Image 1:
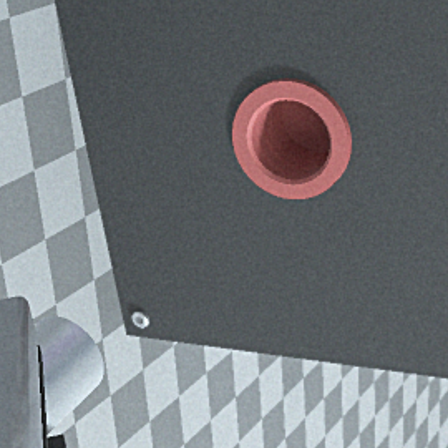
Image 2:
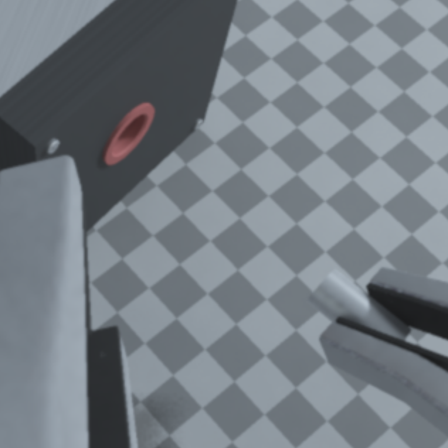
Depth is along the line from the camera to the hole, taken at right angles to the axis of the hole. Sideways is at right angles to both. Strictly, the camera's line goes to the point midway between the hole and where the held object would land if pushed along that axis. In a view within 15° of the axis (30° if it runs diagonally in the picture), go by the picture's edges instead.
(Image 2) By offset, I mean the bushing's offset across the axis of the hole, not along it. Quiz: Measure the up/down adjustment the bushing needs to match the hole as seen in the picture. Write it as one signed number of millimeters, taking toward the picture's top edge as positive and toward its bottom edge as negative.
-0.9 mm
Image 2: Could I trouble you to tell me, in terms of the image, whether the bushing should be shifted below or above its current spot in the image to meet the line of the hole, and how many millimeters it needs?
Below, 0.9 mm
